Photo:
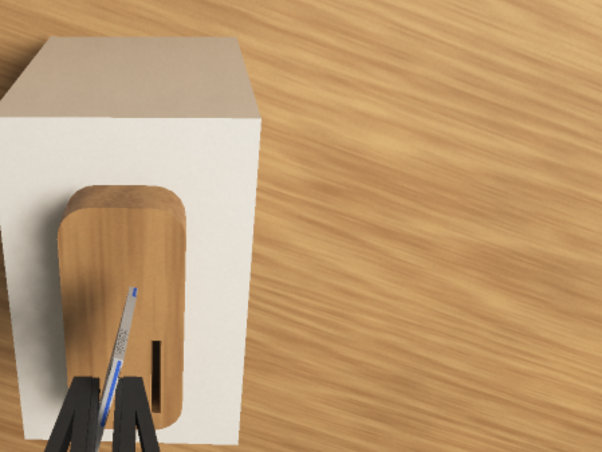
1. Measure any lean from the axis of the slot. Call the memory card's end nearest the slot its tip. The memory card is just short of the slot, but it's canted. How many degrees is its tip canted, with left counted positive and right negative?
-2.4°

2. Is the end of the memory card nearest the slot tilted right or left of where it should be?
right

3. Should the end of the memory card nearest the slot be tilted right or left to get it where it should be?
left

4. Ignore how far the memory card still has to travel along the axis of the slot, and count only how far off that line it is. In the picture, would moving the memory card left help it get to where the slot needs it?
No

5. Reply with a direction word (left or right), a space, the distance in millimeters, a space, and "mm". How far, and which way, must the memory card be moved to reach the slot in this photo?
right 9.5 mm

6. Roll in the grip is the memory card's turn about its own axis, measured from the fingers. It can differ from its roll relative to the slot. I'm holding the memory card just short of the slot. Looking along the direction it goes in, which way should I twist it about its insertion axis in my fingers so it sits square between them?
Counterclockwise

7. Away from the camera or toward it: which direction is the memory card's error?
Toward the camera.

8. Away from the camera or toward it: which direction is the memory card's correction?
Away from the camera.

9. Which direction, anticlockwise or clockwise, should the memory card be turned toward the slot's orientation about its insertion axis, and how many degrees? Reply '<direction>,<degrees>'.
anticlockwise,14.1

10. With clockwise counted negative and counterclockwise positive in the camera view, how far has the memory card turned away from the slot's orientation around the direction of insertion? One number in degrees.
-14.1°

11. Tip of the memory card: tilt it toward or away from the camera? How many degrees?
Toward, 3.8°

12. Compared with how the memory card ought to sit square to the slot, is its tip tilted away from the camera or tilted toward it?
Away from the camera
